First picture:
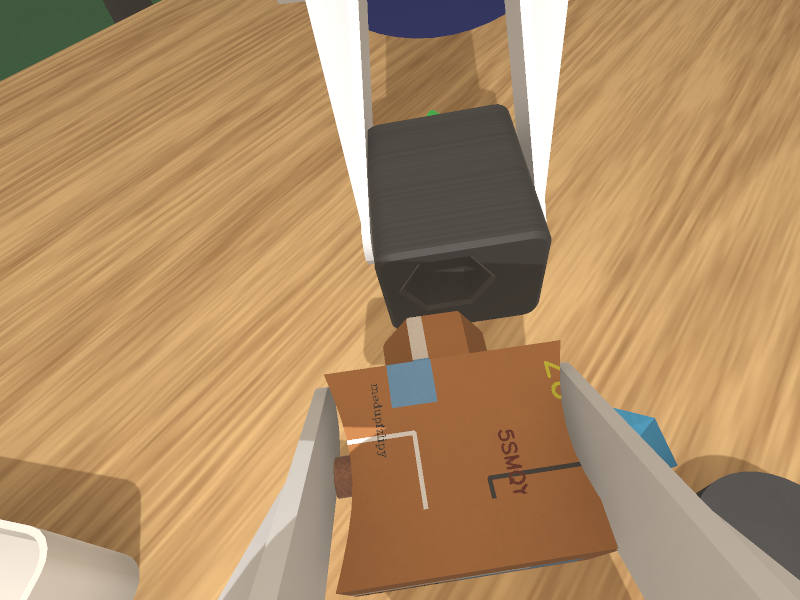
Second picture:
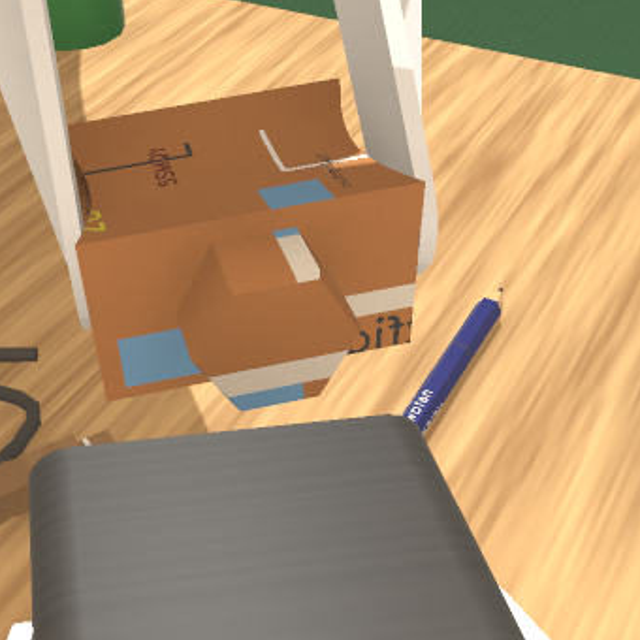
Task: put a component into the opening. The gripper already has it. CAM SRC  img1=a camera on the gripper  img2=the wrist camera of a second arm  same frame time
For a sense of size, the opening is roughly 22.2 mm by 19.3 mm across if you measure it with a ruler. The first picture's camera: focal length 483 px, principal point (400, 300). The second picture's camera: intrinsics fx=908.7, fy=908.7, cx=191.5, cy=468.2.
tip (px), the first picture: (432, 335)
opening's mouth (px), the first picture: (447, 285)
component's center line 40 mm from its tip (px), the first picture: (472, 544)
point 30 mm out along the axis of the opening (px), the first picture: (467, 400)
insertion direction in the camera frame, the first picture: [-0.09, -0.84, 0.53]
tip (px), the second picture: (279, 348)
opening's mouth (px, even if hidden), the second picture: (261, 517)
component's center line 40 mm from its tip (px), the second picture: (210, 193)
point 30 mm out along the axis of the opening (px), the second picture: (216, 357)
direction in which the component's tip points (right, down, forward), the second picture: [0.19, 0.68, -0.71]
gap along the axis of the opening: 18 mm
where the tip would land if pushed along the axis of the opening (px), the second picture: (316, 450)
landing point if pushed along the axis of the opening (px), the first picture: (422, 266)
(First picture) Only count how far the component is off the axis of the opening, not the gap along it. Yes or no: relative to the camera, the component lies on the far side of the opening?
No
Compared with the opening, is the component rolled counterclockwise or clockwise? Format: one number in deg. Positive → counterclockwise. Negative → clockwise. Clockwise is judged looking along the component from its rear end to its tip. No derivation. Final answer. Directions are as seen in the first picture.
-5
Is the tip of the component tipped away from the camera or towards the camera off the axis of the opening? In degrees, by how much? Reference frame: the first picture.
0 degrees
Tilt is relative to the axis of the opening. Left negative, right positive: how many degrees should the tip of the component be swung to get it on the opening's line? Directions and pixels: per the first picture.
2°
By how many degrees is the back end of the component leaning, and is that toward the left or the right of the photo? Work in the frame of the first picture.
2°, toward the right.
